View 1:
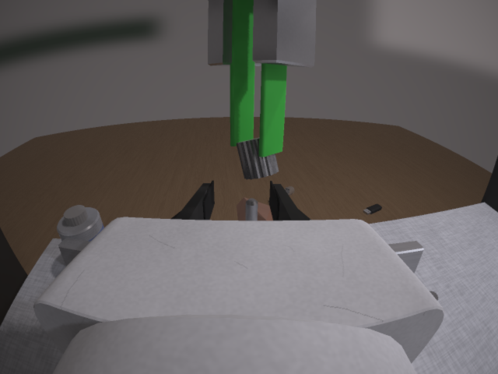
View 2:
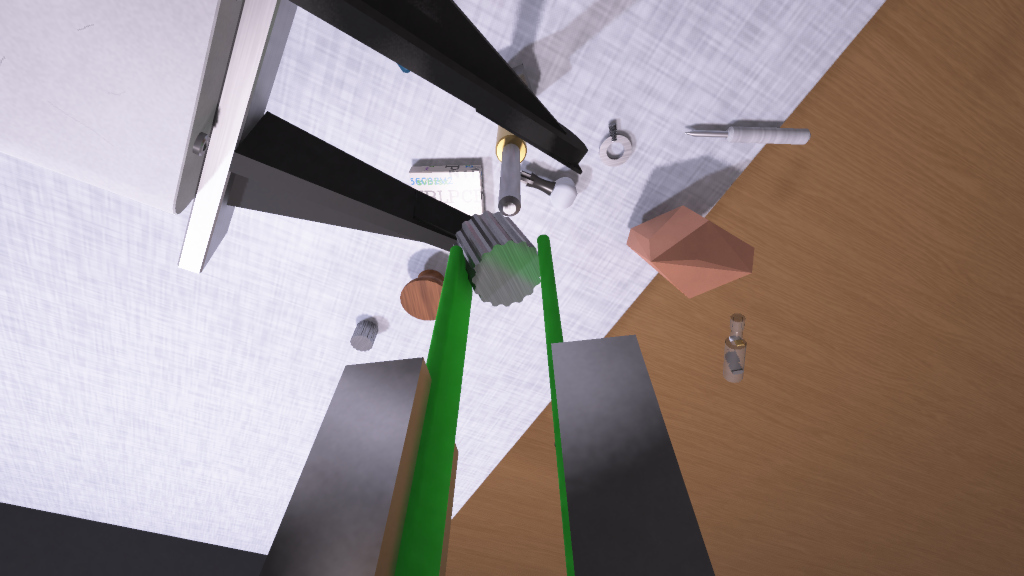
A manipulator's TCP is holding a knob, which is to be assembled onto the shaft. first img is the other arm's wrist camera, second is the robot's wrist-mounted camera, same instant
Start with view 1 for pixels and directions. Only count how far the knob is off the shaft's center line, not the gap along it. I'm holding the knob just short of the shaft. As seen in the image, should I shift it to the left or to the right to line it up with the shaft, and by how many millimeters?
To the left, 4.8 mm
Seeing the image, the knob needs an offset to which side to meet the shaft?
The left
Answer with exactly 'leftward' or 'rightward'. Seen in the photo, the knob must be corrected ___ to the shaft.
leftward
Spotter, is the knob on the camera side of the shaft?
Yes
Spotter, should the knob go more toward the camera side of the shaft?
No
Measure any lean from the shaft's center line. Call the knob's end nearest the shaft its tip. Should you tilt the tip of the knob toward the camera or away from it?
away
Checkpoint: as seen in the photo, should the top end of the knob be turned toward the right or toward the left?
right
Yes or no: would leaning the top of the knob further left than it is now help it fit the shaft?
no
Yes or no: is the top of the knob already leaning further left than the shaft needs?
yes
